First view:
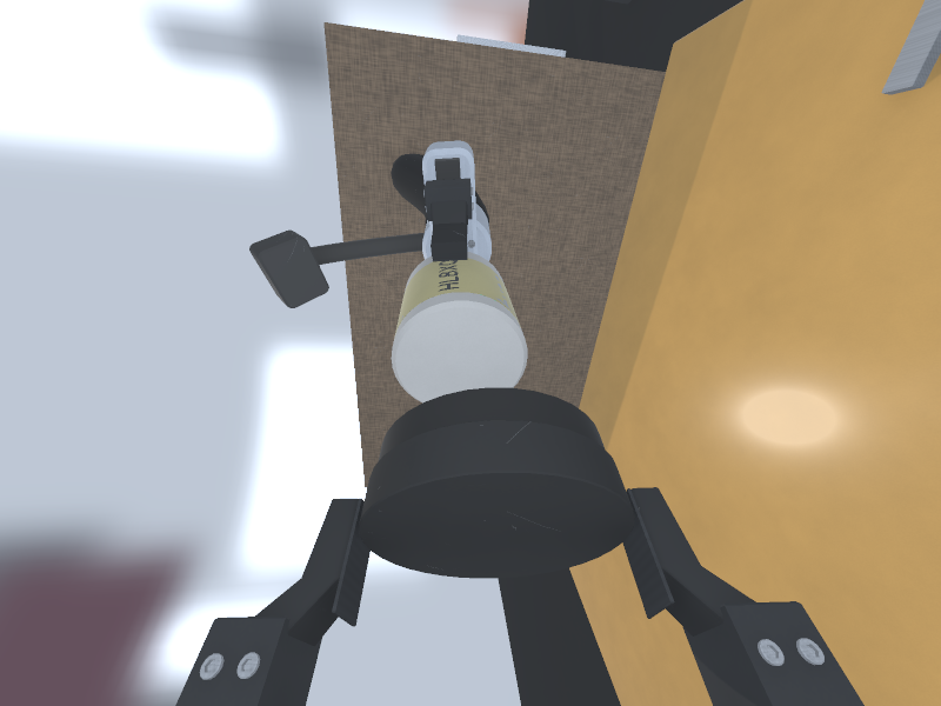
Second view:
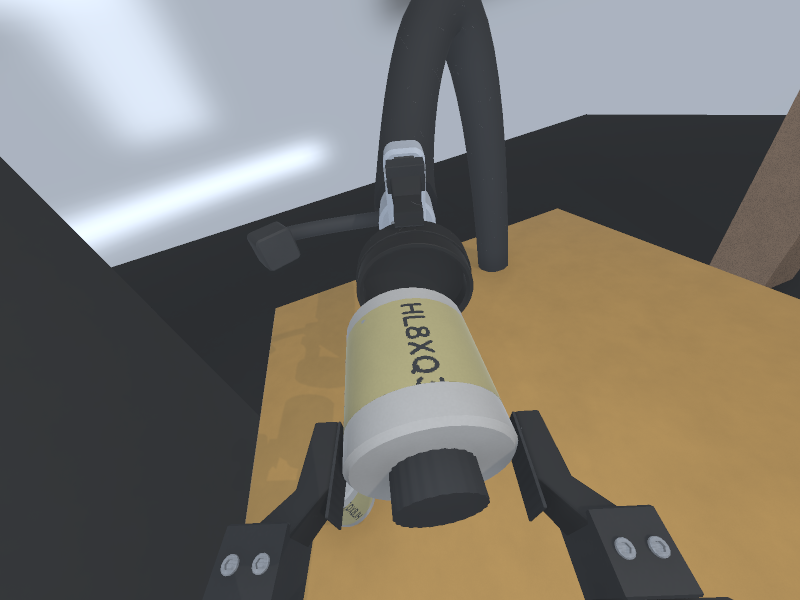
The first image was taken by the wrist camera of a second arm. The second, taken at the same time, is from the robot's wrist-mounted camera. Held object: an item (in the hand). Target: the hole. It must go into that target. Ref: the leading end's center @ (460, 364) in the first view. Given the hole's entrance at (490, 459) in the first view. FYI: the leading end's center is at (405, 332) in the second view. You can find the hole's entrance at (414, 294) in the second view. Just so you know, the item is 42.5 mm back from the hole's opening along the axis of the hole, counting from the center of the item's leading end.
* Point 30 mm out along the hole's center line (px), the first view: (486, 396)
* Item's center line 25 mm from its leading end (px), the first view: (458, 335)
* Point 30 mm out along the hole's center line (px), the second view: (418, 327)
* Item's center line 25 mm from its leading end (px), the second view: (413, 370)
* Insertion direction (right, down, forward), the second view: [-0.02, -0.67, 0.74]
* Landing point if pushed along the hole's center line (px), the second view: (402, 282)
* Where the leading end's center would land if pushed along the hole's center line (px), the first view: (459, 449)
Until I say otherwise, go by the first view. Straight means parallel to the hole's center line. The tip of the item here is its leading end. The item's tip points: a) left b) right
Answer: b
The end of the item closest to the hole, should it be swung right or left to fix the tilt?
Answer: It should be swung left.
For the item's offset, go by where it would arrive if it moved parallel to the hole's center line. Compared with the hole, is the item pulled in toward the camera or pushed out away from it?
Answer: Pulled in
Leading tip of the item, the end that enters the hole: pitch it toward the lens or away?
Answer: Away
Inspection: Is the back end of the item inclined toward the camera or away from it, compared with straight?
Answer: The back end is inclined 6° away from the camera.
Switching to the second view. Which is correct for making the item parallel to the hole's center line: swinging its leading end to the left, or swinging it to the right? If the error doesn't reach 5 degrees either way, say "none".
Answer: Right
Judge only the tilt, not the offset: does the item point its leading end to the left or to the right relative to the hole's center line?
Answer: Left
